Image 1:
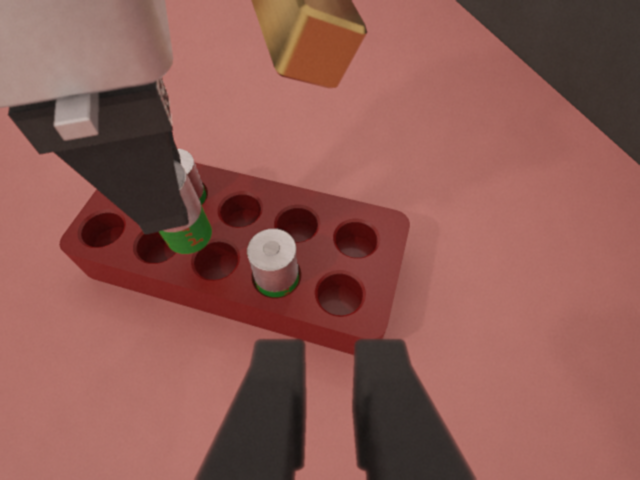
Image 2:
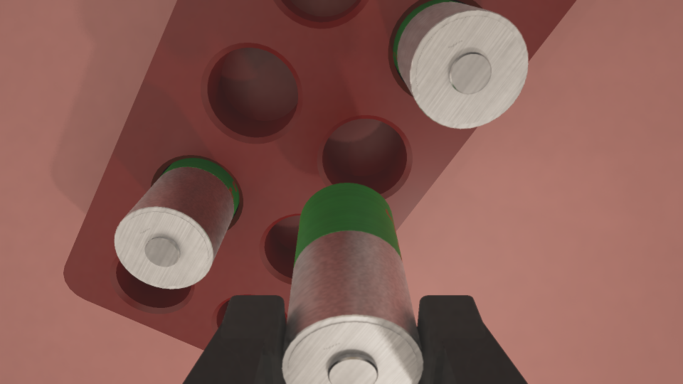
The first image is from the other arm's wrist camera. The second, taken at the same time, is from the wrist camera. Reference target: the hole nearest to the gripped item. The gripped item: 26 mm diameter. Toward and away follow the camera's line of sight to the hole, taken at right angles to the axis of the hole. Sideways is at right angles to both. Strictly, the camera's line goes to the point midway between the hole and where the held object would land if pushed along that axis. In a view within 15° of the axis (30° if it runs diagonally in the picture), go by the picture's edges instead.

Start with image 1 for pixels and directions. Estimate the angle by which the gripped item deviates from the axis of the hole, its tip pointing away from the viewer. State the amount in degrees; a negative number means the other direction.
0
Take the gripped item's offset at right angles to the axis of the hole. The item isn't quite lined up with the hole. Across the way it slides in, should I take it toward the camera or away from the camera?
toward
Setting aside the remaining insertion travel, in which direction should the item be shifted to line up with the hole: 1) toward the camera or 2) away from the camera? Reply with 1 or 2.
1
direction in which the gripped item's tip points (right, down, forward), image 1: [0.03, 0.51, 0.86]
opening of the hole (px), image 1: [215, 258]
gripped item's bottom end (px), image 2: [346, 223]
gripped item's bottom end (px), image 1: [189, 234]
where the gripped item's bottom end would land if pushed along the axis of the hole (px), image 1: [199, 254]
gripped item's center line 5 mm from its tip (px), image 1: [186, 229]
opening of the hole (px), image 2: [364, 161]
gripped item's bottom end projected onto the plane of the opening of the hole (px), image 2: [345, 188]
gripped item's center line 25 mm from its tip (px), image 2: [348, 281]
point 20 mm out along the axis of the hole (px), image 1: [208, 241]
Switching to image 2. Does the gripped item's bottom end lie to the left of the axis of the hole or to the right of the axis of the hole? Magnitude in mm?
7 mm left
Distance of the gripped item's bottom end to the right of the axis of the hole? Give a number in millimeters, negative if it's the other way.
-7
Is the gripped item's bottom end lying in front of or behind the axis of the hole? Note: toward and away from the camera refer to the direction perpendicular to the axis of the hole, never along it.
behind
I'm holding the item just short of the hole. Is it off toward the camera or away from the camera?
It's off away from the camera.
